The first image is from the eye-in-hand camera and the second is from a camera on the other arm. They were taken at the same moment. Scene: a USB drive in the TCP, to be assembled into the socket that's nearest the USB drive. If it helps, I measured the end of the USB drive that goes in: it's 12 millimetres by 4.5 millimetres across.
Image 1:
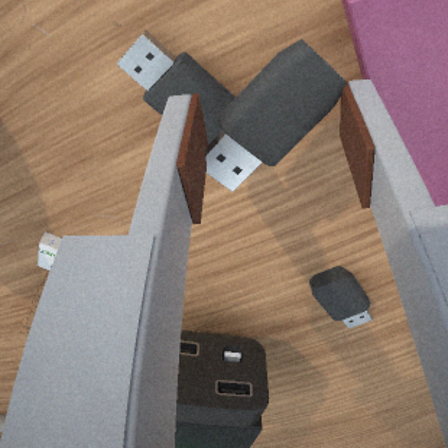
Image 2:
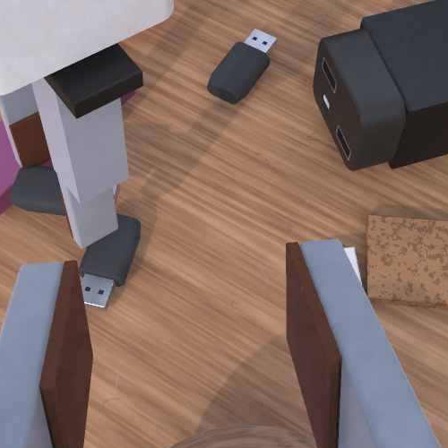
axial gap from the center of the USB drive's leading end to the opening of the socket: 92 mm
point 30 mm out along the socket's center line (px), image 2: (272, 161)
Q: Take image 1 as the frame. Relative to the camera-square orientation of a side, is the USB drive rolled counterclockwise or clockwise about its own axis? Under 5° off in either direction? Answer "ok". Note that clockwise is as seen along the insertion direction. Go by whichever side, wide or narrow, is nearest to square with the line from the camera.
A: counterclockwise
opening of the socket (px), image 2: (343, 142)
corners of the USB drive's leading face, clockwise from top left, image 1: (196, 157), (232, 183), (232, 192), (195, 165)
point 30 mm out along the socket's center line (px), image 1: (188, 306)
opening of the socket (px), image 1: (181, 347)
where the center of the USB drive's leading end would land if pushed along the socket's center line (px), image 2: (344, 137)
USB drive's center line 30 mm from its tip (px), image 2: (40, 189)
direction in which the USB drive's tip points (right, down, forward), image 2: [0.98, 0.13, -0.17]
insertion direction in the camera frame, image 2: [0.95, -0.27, 0.14]
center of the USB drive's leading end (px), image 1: (214, 175)
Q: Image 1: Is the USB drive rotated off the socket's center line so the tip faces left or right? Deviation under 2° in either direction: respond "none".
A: left
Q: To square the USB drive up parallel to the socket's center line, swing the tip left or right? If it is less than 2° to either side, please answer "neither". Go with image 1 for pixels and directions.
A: right
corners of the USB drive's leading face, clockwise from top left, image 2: (118, 181), (121, 188), (112, 215), (109, 209)
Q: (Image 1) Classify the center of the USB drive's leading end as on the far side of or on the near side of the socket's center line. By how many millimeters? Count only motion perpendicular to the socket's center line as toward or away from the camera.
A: near side, 4 mm
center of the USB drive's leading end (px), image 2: (115, 198)
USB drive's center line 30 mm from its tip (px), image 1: (297, 90)
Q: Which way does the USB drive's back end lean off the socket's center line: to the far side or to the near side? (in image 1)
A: far side
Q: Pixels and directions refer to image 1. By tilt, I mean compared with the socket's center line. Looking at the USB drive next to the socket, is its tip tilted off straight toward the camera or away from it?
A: Its tip is tilted off toward the camera.
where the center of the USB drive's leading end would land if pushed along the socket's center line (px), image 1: (180, 355)
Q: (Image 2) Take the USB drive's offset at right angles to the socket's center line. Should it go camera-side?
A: No.
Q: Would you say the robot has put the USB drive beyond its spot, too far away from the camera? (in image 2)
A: No
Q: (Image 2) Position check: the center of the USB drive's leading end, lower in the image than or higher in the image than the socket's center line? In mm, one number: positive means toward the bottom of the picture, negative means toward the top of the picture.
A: -2
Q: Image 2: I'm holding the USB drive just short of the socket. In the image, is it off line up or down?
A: up
